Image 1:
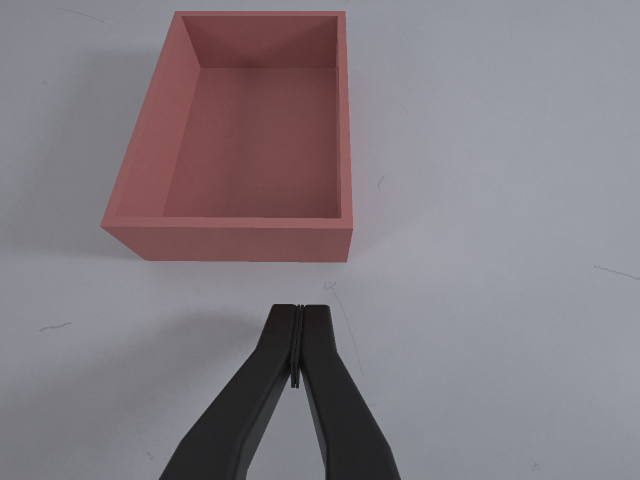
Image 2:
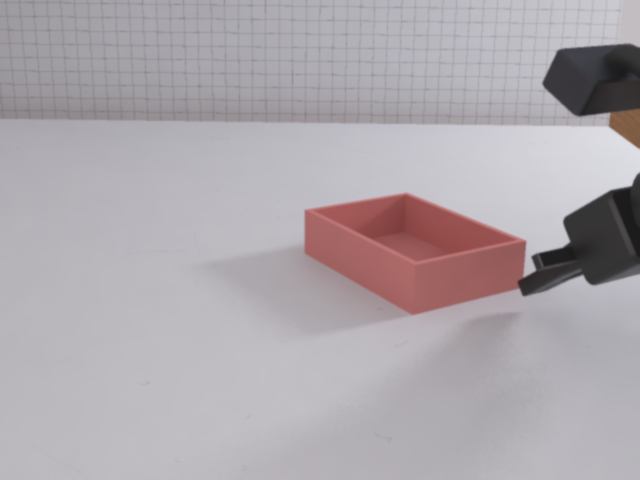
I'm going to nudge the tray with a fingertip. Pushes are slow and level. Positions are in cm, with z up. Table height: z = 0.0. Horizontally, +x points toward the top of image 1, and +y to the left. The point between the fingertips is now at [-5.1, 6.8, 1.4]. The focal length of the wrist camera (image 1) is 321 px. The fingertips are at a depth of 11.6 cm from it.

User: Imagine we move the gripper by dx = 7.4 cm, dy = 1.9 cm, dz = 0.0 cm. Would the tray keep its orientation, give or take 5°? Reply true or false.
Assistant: true

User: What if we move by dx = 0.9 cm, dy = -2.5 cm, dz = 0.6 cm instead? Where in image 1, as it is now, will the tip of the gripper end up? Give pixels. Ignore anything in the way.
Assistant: [371, 286]
